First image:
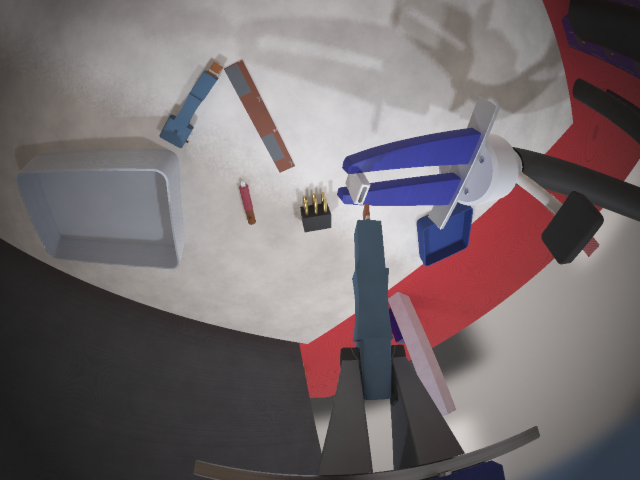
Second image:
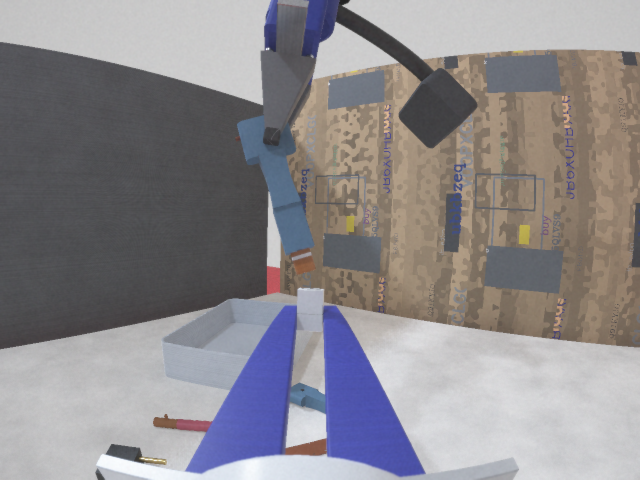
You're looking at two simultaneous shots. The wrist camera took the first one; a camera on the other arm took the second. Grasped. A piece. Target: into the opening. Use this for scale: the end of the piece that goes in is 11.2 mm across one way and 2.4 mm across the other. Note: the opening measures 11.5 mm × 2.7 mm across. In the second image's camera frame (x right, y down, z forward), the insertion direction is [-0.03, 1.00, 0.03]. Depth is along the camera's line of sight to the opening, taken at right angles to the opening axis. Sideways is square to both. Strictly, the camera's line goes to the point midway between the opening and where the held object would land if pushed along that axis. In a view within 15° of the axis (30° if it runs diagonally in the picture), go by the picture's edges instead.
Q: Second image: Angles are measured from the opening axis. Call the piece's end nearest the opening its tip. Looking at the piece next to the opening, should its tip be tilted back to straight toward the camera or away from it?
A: Its tip should be tilted back away from the camera.

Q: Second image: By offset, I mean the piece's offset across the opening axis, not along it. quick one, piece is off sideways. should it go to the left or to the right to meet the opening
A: to the right

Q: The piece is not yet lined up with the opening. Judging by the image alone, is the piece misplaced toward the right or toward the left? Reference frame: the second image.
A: Toward the left

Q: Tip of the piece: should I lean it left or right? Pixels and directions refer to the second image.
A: Left.

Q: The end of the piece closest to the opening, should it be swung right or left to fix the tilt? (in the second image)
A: It should be swung left.

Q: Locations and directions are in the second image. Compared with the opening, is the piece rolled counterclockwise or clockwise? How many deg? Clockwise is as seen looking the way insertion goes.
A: counterclockwise, 15°

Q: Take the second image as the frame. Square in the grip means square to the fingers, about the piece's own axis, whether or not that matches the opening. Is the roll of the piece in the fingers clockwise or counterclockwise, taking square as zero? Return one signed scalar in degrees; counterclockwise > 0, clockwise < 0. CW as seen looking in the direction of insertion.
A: 0
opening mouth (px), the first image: (362, 194)
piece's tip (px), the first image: (365, 208)
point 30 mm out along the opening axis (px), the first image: (379, 229)
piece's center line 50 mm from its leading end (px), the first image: (370, 296)
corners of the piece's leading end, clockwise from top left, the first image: (365, 202), (369, 203), (366, 213), (362, 213)
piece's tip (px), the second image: (306, 272)
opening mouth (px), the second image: (311, 289)
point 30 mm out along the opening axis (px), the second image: (312, 235)
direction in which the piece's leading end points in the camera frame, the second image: [0.30, 0.95, -0.10]
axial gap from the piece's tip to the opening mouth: 9.4 mm
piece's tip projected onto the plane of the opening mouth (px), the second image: (306, 288)
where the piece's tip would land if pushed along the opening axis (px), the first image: (361, 198)
